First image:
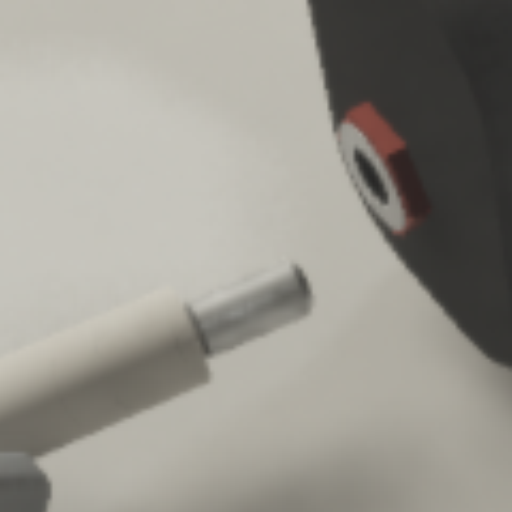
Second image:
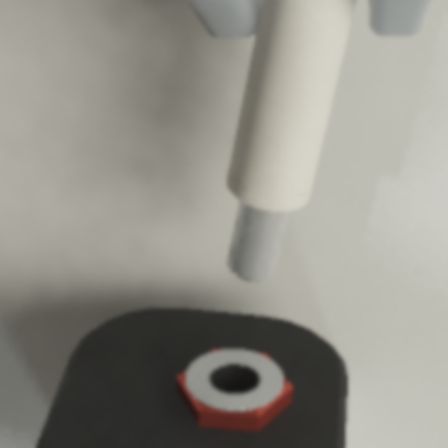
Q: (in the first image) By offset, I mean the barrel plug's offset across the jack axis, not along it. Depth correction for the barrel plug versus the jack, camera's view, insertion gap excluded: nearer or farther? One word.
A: nearer
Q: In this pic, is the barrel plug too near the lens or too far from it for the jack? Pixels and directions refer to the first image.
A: Too far
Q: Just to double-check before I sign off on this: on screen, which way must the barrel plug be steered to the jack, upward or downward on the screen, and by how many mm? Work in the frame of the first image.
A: Upward, 5 mm
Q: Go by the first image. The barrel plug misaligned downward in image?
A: Yes
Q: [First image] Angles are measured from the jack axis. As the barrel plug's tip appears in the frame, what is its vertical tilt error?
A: Tip tilted down
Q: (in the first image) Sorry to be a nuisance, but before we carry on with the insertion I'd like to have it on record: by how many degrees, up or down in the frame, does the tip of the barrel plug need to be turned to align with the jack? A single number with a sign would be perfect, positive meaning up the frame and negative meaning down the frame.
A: +6°
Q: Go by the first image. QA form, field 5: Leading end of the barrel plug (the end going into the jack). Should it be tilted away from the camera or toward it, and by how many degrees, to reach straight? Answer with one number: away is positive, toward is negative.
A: 4°
